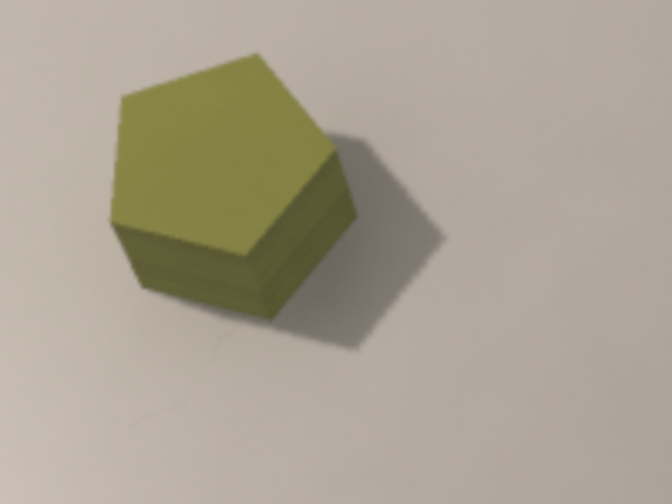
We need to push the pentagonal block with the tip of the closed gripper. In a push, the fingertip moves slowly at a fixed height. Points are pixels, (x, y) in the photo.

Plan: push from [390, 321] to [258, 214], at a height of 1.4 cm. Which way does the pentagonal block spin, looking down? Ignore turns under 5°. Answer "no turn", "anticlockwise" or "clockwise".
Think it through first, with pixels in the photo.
In the photo, it goes mostly left.
The center of mass is at [227, 188]. Projected to the push's height, it's at [230, 195].
The push's line passes through the center of mass.
Pushing left, through the center of mass, slides it with almost no turn.
Answer: no turn
